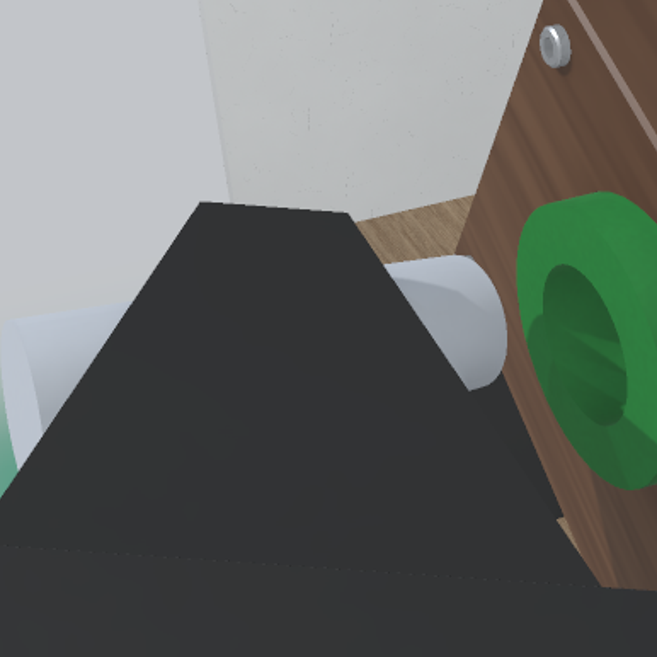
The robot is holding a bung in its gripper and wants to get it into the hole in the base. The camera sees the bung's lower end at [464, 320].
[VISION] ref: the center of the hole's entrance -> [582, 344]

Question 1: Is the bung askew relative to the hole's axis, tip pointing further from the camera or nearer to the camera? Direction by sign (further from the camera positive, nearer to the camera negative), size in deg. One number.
+16
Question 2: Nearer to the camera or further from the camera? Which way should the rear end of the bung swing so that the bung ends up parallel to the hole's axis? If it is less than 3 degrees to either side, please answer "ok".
further
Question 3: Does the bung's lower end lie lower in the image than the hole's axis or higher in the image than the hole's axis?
higher
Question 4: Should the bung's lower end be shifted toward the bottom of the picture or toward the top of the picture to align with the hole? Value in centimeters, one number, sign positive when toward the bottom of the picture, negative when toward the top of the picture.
+0.5
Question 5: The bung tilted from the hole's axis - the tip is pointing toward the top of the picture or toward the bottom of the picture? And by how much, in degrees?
down, 1 degree
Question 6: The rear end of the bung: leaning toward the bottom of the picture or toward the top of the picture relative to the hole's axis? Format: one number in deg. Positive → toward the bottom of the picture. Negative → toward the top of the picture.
-1
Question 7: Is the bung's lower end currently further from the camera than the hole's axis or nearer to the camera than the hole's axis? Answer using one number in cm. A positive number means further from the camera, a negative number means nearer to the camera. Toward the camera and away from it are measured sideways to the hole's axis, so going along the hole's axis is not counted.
+0.6
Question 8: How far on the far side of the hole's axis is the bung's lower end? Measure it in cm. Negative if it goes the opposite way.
+0.6
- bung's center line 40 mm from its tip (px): [86, 401]
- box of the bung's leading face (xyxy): [427, 255, 506, 386]
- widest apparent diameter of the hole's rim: 169 px
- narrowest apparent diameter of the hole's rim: 69 px
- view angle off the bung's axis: 56 degrees
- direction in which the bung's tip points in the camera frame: [0.90, -0.12, 0.43]
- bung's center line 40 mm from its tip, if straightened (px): [80, 418]
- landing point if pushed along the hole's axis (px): [541, 301]
